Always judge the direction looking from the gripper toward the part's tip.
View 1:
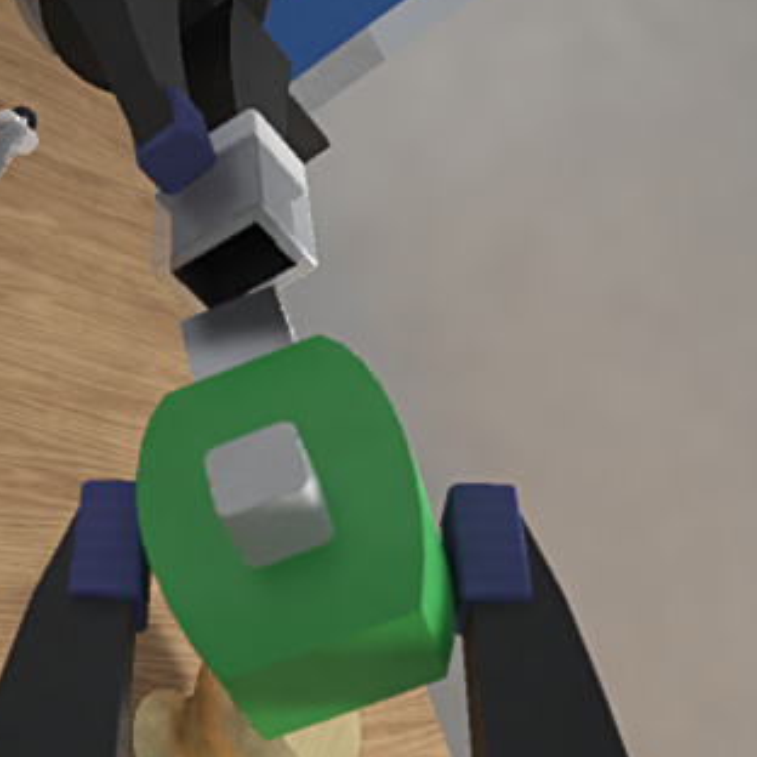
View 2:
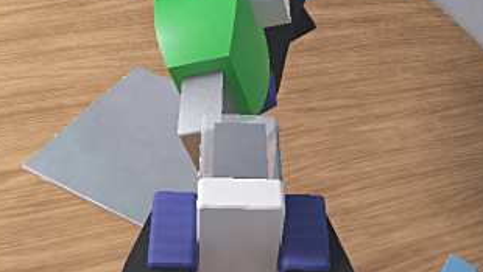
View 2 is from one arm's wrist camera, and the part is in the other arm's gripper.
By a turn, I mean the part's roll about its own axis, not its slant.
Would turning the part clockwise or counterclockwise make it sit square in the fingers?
Clockwise

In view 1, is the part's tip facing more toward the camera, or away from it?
Away
